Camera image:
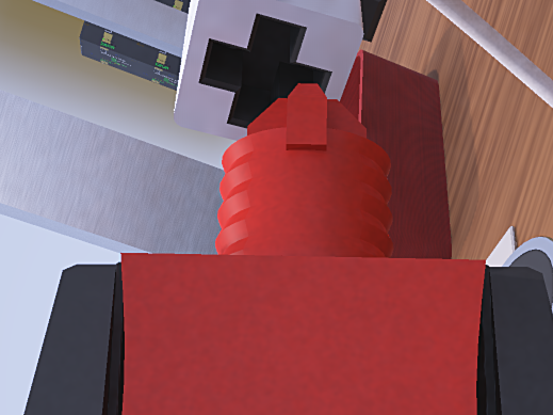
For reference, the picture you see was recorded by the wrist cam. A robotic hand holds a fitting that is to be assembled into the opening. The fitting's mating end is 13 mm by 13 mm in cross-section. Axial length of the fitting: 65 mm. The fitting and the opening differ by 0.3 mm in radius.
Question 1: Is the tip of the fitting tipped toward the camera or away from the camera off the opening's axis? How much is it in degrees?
Toward, 12.9°
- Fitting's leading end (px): [307, 105]
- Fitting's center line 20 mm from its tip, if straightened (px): [310, 217]

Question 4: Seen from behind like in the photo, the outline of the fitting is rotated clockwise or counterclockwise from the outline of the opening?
counterclockwise

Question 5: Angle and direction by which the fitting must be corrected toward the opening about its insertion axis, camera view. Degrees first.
16.3° clockwise

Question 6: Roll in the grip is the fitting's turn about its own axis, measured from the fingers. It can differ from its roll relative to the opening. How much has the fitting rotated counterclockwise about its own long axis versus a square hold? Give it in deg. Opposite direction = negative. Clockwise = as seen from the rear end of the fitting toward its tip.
0.0
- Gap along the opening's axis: 6 mm
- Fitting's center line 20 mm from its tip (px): [304, 248]
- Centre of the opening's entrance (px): [265, 77]

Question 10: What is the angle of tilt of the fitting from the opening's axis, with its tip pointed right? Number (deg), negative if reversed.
1.4
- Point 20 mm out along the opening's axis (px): [261, 181]
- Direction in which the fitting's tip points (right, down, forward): [0.01, -0.88, 0.47]
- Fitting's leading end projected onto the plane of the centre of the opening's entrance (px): [307, 77]
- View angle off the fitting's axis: 45.1°
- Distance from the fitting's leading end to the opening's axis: 5 mm
